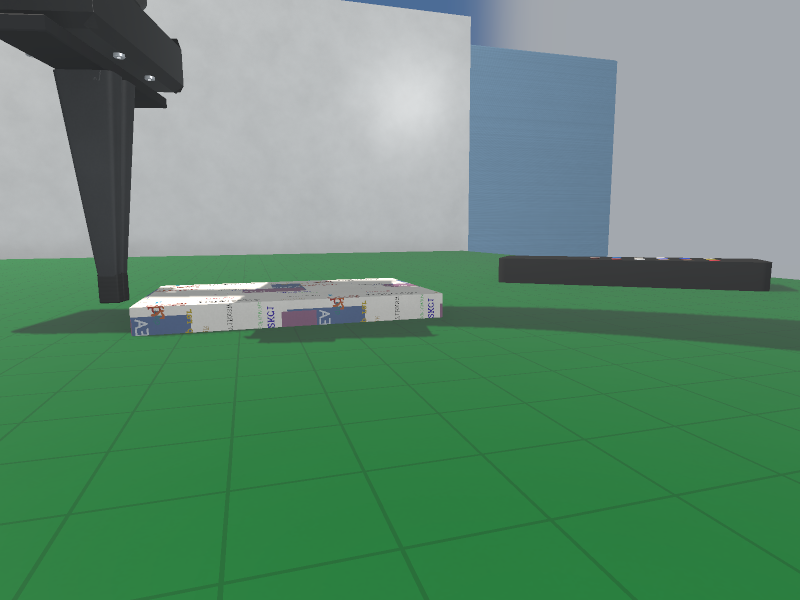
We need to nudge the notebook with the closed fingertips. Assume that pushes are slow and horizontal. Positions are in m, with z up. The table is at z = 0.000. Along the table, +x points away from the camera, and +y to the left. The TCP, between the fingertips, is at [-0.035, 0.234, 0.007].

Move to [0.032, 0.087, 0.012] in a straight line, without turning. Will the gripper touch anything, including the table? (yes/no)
yes
